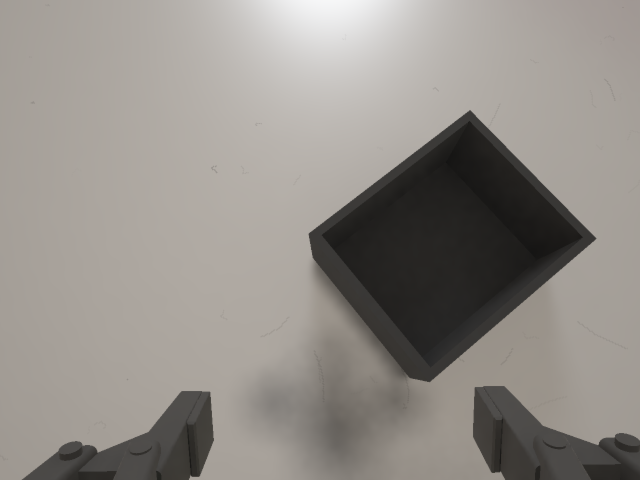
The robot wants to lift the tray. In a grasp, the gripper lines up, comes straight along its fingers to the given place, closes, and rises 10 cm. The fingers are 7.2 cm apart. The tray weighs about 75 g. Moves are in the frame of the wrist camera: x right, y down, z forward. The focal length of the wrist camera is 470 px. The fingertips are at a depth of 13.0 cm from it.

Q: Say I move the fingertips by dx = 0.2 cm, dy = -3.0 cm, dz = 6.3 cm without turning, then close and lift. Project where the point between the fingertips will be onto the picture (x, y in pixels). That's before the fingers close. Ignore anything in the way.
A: (340, 283)

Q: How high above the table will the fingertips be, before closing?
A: 5.4 cm

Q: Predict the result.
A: The fingers miss it, and close on air.

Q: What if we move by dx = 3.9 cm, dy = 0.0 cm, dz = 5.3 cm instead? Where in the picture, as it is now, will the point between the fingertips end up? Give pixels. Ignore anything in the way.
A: (435, 363)

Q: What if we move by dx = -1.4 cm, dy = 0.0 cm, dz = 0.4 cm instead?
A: (292, 407)
